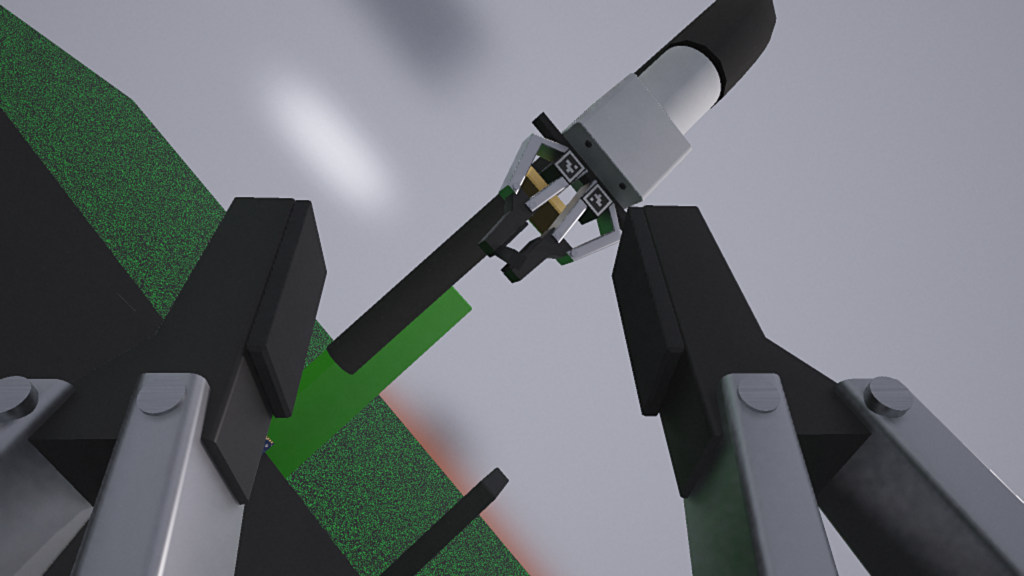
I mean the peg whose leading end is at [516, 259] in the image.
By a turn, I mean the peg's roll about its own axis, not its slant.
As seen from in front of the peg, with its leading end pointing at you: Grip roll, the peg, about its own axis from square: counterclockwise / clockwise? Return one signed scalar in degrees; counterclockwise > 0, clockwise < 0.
+16
